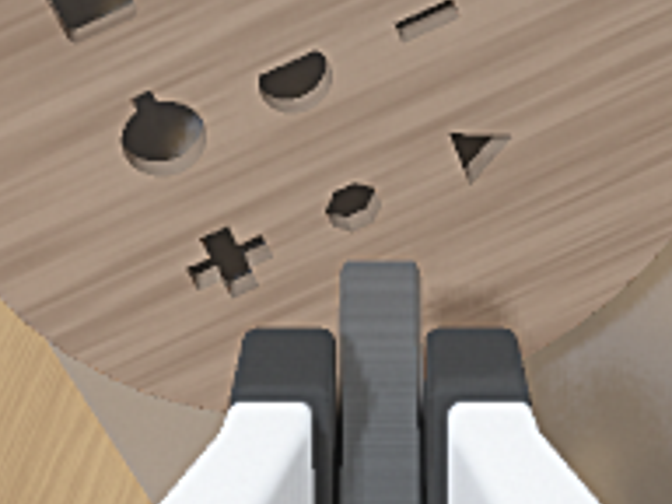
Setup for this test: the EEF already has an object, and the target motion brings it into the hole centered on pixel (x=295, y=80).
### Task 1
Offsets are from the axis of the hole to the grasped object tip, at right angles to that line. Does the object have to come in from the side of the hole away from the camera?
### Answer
Yes
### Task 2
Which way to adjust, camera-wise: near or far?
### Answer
Near.
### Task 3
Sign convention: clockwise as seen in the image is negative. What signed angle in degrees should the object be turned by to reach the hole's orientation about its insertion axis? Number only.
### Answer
19.0
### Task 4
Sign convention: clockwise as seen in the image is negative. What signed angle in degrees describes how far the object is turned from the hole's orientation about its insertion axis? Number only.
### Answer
-19.0
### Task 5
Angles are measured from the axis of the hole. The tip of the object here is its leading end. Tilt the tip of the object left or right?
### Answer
Left
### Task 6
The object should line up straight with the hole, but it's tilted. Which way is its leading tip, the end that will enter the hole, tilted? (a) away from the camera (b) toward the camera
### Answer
b
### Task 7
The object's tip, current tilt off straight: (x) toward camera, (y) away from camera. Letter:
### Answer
x
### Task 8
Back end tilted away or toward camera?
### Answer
away
